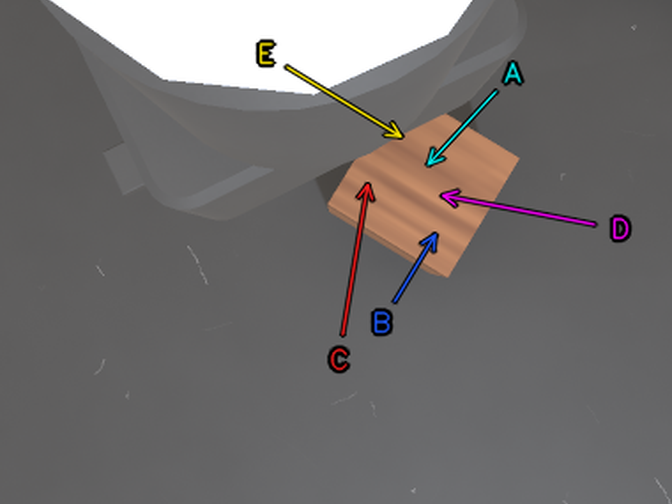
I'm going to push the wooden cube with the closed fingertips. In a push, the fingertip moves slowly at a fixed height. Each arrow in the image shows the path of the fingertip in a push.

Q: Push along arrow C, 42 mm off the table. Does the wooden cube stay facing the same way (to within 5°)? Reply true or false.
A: false
